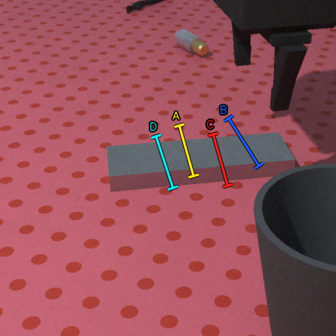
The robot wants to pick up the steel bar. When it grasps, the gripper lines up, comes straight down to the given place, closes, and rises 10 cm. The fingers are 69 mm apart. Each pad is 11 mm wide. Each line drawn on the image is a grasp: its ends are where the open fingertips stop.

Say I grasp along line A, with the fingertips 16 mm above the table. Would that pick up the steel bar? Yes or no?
No
